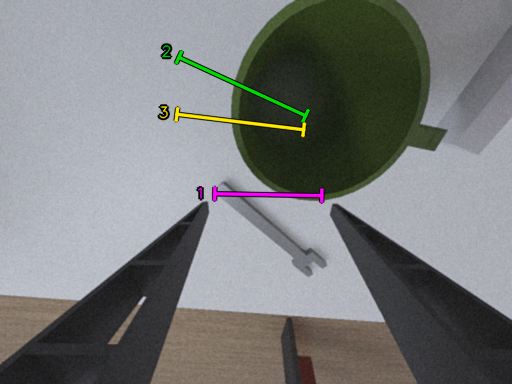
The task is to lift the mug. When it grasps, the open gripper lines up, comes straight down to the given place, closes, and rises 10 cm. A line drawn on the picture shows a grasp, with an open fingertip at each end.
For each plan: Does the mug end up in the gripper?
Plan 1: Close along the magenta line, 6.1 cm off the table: No.
